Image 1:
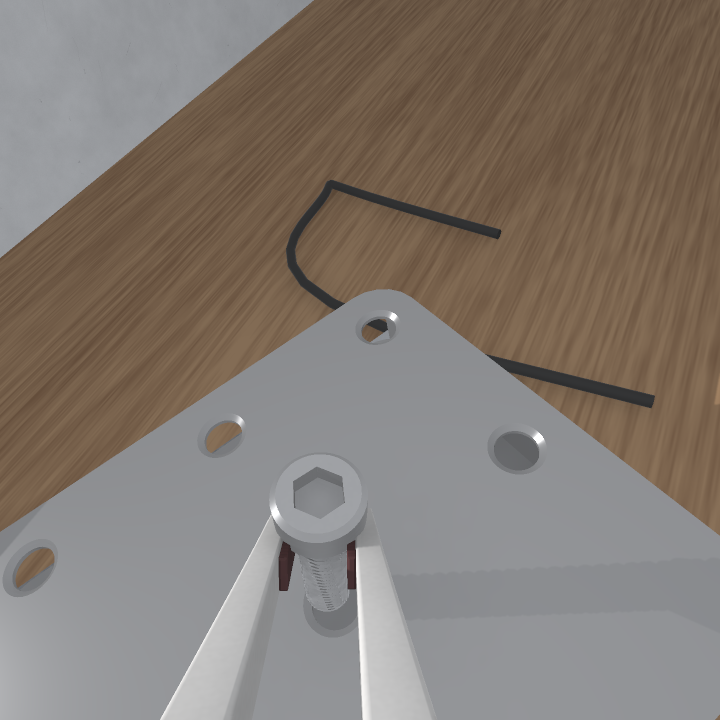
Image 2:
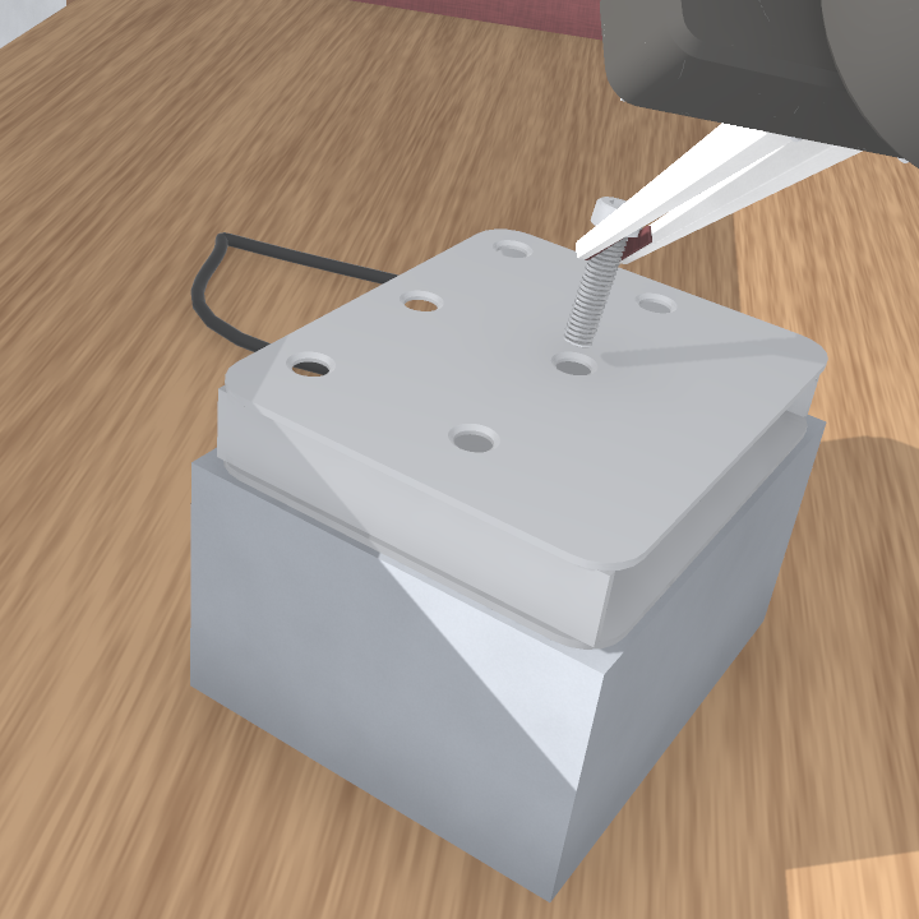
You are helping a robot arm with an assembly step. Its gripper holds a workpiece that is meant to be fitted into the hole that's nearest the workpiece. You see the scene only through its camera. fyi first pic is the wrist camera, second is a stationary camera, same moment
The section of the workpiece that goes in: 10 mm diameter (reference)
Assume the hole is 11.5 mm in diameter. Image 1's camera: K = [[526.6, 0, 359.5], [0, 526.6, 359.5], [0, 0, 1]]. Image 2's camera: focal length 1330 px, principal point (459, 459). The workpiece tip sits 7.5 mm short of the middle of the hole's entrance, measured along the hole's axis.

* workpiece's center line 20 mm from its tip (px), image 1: (324, 554)
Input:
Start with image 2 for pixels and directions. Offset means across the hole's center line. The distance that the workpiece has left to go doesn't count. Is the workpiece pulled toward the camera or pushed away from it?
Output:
pushed
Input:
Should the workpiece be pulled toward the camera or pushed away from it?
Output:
pulled
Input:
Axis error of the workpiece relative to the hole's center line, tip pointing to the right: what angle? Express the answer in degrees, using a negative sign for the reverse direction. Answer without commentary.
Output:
-7
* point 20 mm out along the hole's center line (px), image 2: (584, 307)
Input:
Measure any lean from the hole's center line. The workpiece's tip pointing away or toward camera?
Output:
toward
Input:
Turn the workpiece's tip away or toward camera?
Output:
away
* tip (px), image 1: (327, 589)
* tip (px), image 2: (577, 341)
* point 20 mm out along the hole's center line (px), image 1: (314, 576)
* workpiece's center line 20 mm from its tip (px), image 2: (596, 282)
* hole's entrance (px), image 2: (574, 363)
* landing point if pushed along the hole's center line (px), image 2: (573, 362)
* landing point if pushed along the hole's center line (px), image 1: (334, 597)
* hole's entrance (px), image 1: (334, 601)
